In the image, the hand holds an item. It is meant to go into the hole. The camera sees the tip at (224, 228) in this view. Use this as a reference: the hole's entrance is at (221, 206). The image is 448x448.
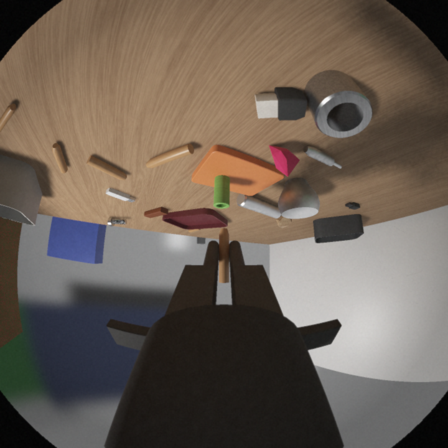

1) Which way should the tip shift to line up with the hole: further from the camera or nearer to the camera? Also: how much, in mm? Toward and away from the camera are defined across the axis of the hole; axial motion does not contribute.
Unclear from this view: somewhere between 5.0 mm nearer and 8.0 mm further. A closer look or another angle would help.
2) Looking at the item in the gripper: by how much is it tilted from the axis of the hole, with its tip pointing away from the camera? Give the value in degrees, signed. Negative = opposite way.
-3
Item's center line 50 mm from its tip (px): (224, 278)
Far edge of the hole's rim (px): (221, 207)
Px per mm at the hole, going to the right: 1.0
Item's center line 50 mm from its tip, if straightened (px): (223, 278)
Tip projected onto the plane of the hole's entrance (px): (224, 207)
